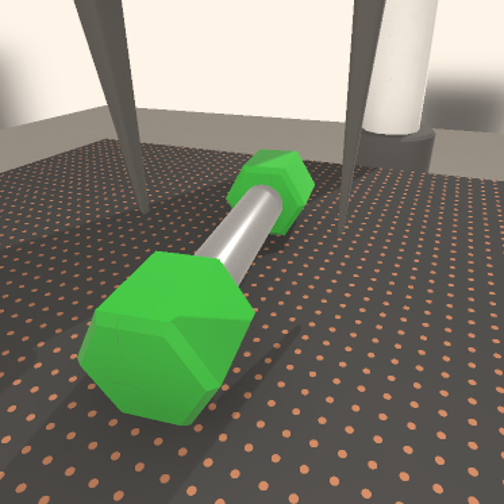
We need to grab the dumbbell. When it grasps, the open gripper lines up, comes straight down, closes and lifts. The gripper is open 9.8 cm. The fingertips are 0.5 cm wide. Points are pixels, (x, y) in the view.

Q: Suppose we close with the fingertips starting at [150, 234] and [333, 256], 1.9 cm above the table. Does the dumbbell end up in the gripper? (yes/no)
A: yes
